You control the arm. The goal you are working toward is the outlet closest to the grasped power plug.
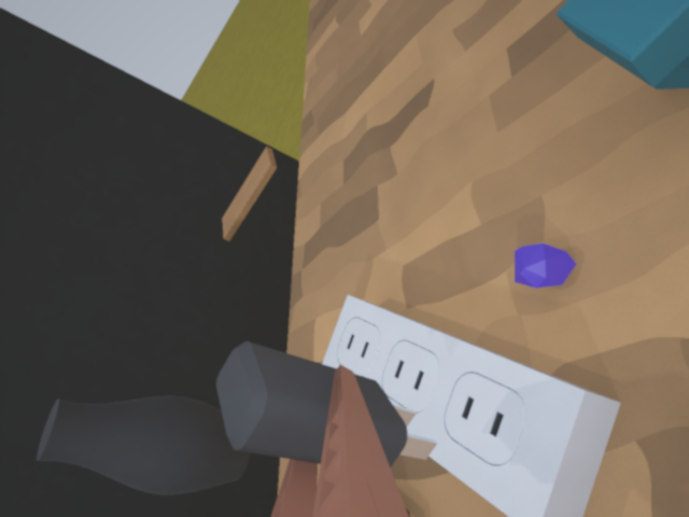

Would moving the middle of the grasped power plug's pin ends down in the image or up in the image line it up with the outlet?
up
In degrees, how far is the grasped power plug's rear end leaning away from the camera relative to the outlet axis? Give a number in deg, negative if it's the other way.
-1
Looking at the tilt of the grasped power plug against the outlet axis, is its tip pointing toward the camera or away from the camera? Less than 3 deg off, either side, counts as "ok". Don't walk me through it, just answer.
ok
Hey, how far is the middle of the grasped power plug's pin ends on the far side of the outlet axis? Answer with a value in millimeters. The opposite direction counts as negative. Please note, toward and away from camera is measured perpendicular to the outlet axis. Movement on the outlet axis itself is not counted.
3.8
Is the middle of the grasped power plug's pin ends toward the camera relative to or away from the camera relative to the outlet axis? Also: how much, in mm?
3.8 mm away
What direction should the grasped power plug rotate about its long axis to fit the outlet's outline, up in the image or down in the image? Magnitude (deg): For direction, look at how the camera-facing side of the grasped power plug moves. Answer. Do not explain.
18 deg up
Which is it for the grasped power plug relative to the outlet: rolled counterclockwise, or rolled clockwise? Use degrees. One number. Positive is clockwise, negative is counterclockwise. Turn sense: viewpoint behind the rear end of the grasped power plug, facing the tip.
18
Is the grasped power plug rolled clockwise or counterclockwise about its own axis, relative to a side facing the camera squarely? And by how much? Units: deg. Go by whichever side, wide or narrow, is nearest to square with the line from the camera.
34 deg clockwise
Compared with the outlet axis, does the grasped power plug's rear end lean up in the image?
yes
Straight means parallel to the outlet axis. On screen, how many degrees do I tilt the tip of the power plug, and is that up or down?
2°, up
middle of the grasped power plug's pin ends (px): (420, 434)
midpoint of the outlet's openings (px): (481, 415)
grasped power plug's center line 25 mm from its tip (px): (358, 419)
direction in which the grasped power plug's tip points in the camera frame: [0.78, 0.36, 0.52]
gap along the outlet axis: 23.1 mm
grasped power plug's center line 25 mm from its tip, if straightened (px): (357, 423)
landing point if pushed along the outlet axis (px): (469, 443)
